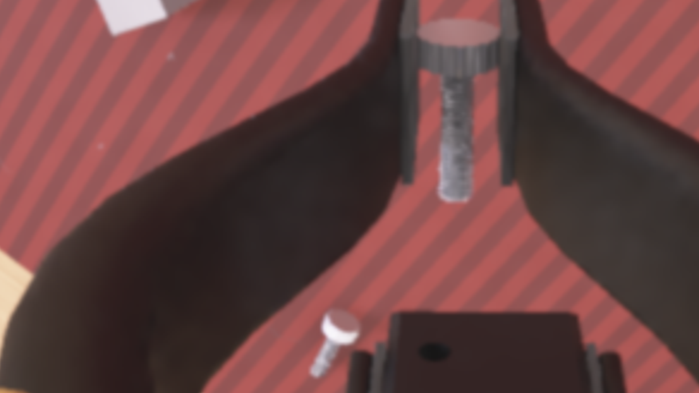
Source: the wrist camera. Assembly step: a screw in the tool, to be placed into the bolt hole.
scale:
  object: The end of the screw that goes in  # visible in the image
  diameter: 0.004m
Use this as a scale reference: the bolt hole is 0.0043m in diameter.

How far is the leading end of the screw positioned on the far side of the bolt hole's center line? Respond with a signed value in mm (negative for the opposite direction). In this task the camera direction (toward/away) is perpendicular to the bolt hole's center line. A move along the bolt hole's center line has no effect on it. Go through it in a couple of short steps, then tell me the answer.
Tip at (456, 194), bolt hole at (434, 351)
Gap along the axis ≈ 23.0 mm
Pushed straight in, it lands at (454, 350)
Its miss has a component of 1.2 px to the far side
Scale that way ≈ 4.51 px/mm
Offset = 1.2 / 4.51 = 0.3 mm
Answer: 0.3

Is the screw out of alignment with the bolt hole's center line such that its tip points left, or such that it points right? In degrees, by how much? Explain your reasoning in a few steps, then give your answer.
Tip at (456, 194)
20 mm back along its center line: (458, 35)
If it were straight, that would be at (458, 35)
The difference has a component of 0.0 px right
At about 8.94 px/mm, that's 0.0 / 8.94 = 0.0 mm
Its rear end leans asin(0.0 / 20) = 0° that way
Answer: 0°
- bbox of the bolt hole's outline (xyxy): [417, 342, 451, 361]
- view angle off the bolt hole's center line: 54°
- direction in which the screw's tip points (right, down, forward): [-0.02, 0.96, 0.27]
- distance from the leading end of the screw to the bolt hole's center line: 2.6 mm
